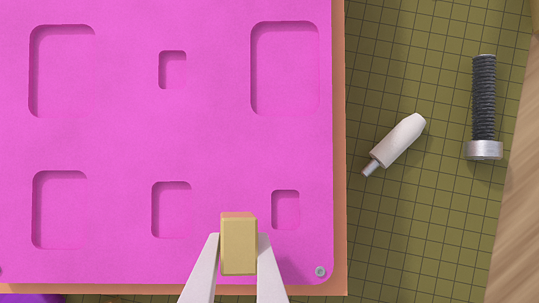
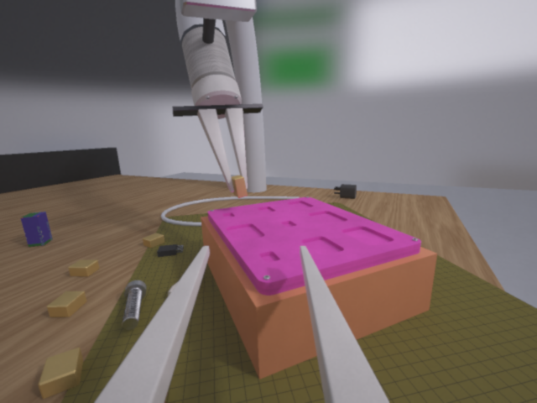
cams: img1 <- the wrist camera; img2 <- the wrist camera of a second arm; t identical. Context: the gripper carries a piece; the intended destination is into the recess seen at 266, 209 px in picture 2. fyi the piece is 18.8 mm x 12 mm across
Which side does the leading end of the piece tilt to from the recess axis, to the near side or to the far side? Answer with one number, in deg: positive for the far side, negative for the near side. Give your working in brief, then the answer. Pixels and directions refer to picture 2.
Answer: If it were straight, the piece would be seen about 77° from end-on
It's seen about 75° from end-on
Its rear end leans 77 - 75 = 2° to the near side, so its leading end points to the far side
So: 2

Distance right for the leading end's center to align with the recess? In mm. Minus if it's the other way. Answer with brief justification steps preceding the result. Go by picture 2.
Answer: Leading end at [240, 195], recess at [266, 209]
Gap along the axis ≈ 18.7 mm
Pushed straight in, it lands at [241, 210]
Its miss has a component of 24.9 px left
Scale that way ≈ 0.83 px/mm
Offset = 24.9 / 0.83 = 30.0 mm
So: 30.0

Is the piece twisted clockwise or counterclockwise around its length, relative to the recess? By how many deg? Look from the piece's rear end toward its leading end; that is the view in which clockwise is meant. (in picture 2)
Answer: 0 deg

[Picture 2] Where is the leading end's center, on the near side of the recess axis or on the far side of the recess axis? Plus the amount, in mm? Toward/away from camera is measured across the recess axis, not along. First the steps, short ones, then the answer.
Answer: Picture 2: leading end at [240, 195], recess at [266, 209]
Picture 1: leading end at [236, 236], recess at [171, 209]
Let g be the gap along the axis, d the offset away from picture 2's camera, and s the offset to the right in picture 2
s ≈ -29.9 mm
In picture 2 it looks 17.0 mm out along the axis: 0.96 g + 0.28 d + 0.01 s = 17.0
In picture 1 it looks 16.7 mm across the axis (down is positive): 0.8 d - 0.6 s = 16.7
Solving: g = 18.5 mm, d = -1.5 mm
So: near side, 1.5 mm

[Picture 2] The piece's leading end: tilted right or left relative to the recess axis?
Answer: right

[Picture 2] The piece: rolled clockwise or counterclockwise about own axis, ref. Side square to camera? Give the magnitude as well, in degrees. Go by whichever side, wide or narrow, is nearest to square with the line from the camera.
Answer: Hard to tell from this view: somewhere between 1 deg counterclockwise and 31 deg counterclockwise. I'd look again from closer, or from another side.
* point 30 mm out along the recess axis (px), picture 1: [151, 216]
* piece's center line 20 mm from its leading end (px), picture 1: [238, 245]
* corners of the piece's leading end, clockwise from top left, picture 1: [222, 214], [250, 214], [250, 259], [222, 260]
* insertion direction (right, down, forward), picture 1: [0.04, 0.05, 1.00]
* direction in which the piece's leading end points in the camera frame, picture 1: [-0.10, 0.04, 0.99]
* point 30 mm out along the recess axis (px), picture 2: [265, 185]
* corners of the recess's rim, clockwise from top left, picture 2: [256, 207], [268, 206], [276, 210], [263, 212]
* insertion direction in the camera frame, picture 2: [0.03, 0.97, 0.25]
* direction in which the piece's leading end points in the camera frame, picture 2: [0.16, 0.94, 0.29]
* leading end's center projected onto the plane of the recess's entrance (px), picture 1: [240, 231]

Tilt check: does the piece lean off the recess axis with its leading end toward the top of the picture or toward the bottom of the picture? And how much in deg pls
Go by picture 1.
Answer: up, 1 deg

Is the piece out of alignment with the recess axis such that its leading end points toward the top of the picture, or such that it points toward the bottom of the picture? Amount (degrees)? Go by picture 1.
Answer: up, 1 deg

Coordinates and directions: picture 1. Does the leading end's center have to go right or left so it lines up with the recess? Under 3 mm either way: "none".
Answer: left
